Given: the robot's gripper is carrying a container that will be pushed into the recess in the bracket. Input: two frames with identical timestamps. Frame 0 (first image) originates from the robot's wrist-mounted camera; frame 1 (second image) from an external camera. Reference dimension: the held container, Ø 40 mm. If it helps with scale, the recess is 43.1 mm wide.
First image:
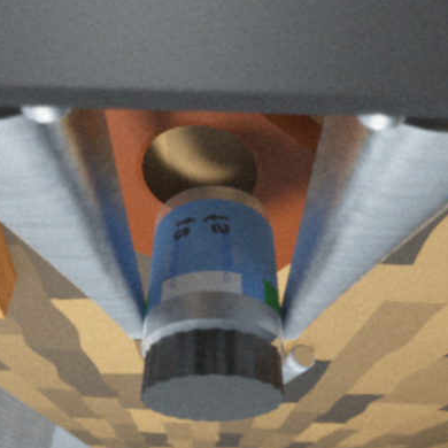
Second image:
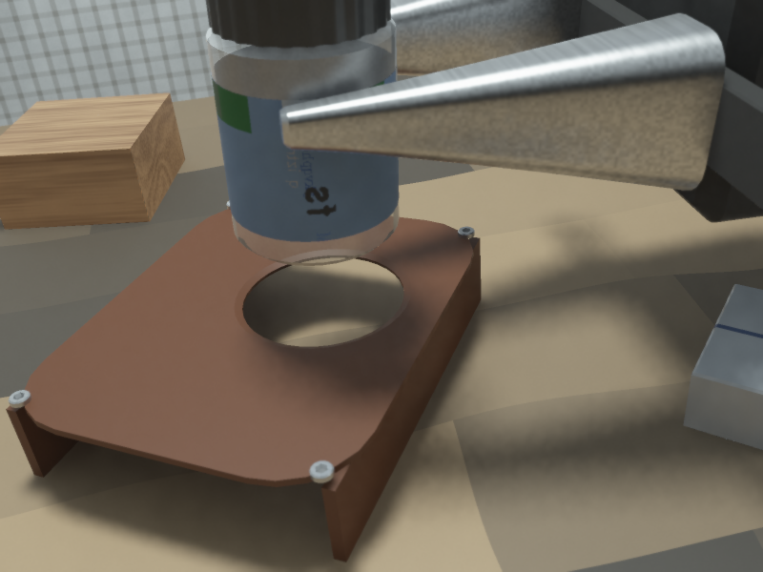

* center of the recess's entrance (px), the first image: (199, 178)
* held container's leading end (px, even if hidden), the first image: (214, 228)
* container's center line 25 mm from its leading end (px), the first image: (213, 287)
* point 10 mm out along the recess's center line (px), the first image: (198, 198)
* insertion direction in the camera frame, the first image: [0.02, -0.89, 0.45]
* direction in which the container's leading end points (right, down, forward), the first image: [-0.01, -0.87, 0.50]
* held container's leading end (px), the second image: (317, 226)
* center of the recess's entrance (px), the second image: (322, 294)
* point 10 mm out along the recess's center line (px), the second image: (318, 262)
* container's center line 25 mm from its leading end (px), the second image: (309, 130)
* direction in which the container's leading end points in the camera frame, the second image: [0.02, 0.83, 0.56]
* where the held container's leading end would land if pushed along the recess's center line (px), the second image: (328, 306)
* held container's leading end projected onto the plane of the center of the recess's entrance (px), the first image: (216, 177)
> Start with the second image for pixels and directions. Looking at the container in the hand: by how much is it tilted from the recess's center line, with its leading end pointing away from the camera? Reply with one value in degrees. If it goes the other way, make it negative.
1
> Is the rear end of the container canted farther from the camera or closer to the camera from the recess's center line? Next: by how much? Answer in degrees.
1° closer
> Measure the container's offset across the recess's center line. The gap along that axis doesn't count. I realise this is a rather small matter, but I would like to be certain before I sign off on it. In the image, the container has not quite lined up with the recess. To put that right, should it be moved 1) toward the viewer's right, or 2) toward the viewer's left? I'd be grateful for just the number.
2
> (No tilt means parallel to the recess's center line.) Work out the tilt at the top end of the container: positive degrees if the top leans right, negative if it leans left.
+3°
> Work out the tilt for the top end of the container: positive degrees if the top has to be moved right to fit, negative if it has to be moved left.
-3°
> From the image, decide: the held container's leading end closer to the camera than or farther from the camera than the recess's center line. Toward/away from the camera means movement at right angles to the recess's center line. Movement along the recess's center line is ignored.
closer
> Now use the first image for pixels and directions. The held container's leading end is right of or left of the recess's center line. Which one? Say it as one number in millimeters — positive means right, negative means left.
6
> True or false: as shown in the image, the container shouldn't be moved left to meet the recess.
False
